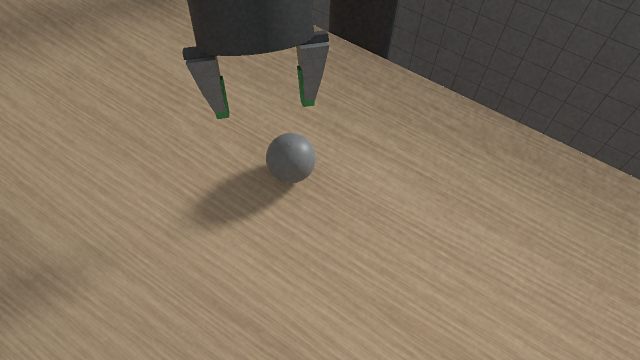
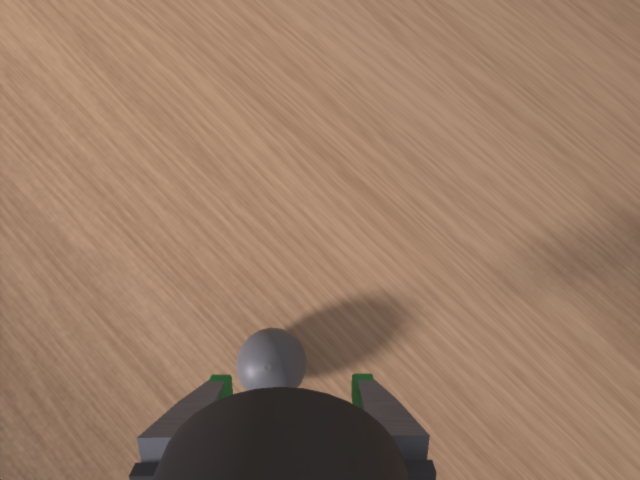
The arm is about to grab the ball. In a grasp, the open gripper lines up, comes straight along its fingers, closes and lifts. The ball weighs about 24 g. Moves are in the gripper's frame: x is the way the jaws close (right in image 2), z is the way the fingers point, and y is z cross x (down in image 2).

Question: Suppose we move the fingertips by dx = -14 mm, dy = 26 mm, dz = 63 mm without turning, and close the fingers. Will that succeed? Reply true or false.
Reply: true

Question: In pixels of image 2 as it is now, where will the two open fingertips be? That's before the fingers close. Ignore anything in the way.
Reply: (233, 353) and (318, 353)

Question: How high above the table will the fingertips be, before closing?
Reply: 16 mm

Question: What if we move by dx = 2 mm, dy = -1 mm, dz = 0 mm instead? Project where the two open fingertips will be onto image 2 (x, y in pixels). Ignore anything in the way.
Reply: (237, 383) and (356, 382)

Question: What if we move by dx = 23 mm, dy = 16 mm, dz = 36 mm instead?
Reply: (290, 366) and (386, 366)

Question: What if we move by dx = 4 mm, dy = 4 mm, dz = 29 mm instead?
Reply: (252, 355) and (354, 355)

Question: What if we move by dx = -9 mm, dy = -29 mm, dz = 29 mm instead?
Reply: (221, 297) and (329, 297)

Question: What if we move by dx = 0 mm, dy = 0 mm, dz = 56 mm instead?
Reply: (251, 322) and (342, 322)

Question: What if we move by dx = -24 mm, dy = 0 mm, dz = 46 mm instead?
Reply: (206, 330) and (301, 330)

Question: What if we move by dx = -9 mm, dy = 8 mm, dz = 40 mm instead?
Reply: (231, 350) and (328, 349)
